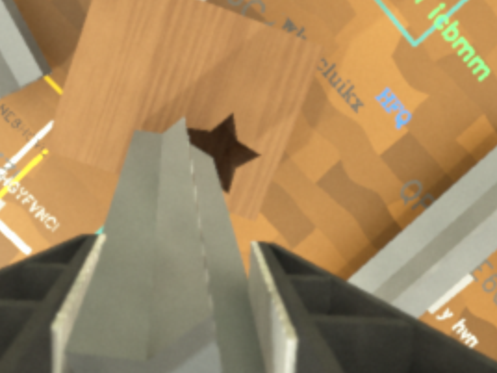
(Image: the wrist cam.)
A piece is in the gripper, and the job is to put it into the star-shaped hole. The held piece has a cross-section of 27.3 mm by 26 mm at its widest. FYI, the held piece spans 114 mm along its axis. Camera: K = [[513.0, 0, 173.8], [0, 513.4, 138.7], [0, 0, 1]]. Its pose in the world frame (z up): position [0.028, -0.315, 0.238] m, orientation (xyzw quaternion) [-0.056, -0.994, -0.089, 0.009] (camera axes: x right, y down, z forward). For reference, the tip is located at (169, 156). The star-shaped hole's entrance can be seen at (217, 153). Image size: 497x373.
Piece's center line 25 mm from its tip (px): (168, 179)
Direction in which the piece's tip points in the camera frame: [-0.01, -0.23, 0.97]

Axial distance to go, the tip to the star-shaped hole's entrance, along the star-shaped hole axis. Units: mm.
Hard to tell when looking along the axis: about 0 to 9 mm. A side view would help.
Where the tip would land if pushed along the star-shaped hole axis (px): (168, 155)
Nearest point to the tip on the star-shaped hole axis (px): (217, 155)

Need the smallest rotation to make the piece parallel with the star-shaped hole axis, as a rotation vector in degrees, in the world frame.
[3, -2, 0]

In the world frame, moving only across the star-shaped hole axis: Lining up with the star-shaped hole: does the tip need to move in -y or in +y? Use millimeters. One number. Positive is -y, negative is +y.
-1.5

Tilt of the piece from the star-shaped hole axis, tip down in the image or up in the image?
Up

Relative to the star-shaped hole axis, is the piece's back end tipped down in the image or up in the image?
Down

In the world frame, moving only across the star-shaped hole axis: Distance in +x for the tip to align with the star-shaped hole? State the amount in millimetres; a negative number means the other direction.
-16.1

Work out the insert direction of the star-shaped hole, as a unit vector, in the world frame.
[0.00, 0.00, -1.00]

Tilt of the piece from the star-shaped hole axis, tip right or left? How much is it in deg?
1.3° right
